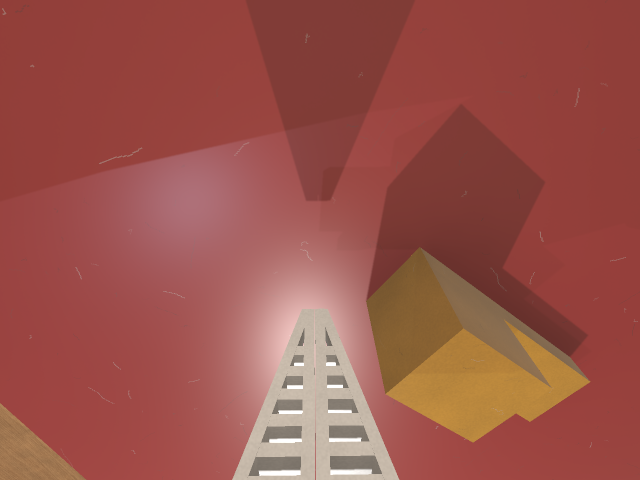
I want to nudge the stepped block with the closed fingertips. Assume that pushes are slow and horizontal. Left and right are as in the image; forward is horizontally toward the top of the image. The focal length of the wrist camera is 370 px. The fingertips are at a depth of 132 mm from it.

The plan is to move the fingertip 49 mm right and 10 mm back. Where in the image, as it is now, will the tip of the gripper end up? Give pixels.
[447, 333]

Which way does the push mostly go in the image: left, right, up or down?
right

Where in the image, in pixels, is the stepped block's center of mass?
[467, 346]

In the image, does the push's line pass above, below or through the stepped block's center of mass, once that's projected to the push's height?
Above it

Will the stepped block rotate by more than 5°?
Yes

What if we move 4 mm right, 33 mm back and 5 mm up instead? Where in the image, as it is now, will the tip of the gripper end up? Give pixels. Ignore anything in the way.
[325, 390]

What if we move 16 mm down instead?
[314, 287]

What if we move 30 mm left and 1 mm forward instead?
[230, 313]

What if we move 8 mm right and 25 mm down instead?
[334, 276]

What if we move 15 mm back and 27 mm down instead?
[314, 302]

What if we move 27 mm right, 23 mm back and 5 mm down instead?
[381, 352]
